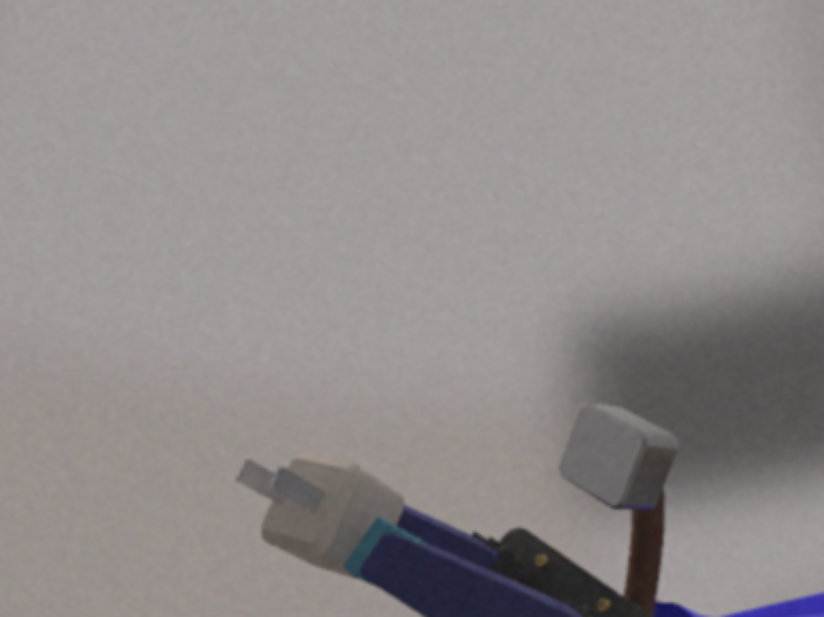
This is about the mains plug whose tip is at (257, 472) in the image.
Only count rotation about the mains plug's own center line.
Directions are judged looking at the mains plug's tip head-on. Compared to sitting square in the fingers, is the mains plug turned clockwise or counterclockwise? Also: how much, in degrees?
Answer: Counterclockwise, 18°
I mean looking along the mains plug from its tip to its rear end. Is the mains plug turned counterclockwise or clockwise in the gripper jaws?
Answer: Counterclockwise
